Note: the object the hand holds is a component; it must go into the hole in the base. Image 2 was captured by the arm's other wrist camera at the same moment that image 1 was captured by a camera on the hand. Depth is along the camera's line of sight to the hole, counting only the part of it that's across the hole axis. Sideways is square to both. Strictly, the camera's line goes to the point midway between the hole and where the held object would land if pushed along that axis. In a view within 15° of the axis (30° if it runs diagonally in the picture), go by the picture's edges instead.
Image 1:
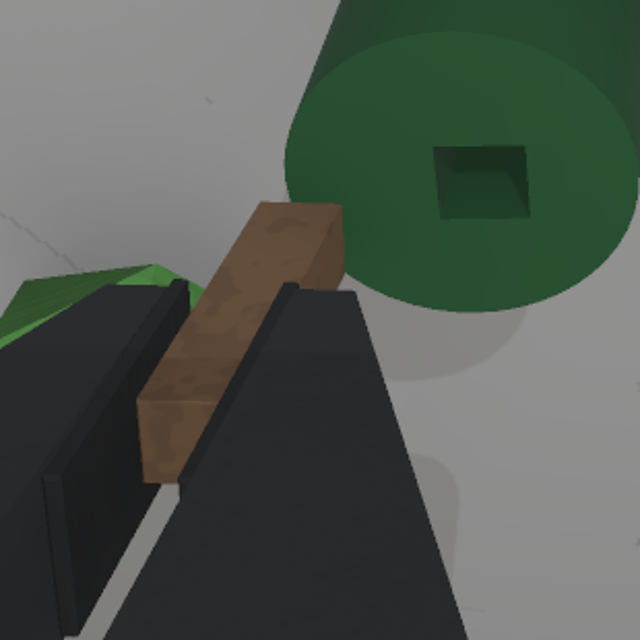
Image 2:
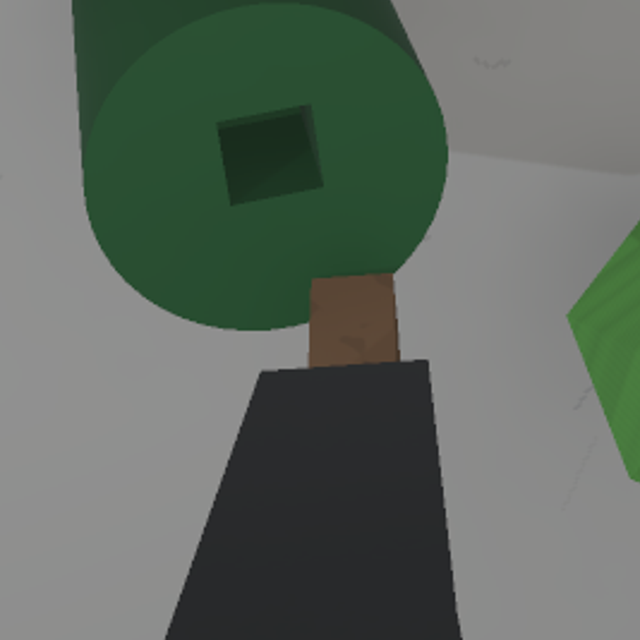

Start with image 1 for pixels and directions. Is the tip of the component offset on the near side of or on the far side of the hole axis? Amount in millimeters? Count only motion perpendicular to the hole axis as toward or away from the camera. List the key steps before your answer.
Image 1: tip at (303, 237), hole at (482, 182)
Image 2: tip at (355, 309), hole at (270, 155)
Let g be the gap along the axis, d the offset away from image 1's camera, and s the offset to the right in image 1
s ≈ -13.8 mm
In image 1 it looks 7.4 mm out along the axis: 0.6 g + 0.79 d + 0.06 s = 7.4
In image 2 it looks 3.7 mm across the axis (right is positive): 0.93 d + 0.38 s = 3.7
Solving: g = 1.1 mm, d = 9.6 mm
Answer: far side, 9.6 mm
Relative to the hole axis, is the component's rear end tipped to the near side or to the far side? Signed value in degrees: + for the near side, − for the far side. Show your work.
If it were straight, the component would be seen about 40° from end-on
It's seen about 32° from end-on
Its rear end leans 40 - 32 = 8° to the near side, so its tip points to the far side
Answer: +8
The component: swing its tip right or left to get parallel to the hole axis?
left
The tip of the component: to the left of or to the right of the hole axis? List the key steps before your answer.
Tip at (303, 237), hole at (482, 182)
Gap along the axis ≈ 0.8 mm
Pushed straight in, it lands at (305, 231)
Its miss has a component of 157.8 px left
Scale that way ≈ 11.43 px/mm
Offset = 157.8 / 11.43 = 13.8 mm
Answer: left
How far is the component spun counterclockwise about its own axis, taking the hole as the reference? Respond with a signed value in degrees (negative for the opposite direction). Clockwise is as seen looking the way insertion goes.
-2
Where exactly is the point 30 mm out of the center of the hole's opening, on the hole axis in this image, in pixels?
(433, 427)
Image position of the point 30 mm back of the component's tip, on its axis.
(193, 437)
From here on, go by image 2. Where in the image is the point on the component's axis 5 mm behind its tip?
(355, 344)
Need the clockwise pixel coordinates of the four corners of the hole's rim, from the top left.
(216, 122), (311, 103), (323, 187), (230, 206)
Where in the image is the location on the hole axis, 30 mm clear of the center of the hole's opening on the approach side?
(325, 361)
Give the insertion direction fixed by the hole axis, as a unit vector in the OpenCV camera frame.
[-0.17, -0.32, 0.93]
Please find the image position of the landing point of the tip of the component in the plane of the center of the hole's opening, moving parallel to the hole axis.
(354, 303)
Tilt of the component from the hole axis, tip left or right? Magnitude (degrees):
right, 10°
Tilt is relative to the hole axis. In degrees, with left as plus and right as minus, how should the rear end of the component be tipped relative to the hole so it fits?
-10°
